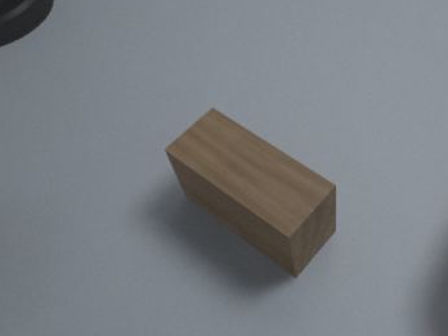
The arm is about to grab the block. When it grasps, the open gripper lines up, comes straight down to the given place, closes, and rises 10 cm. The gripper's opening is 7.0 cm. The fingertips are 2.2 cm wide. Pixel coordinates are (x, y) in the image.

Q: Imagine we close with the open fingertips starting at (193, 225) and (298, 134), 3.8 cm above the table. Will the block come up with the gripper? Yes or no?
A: Yes
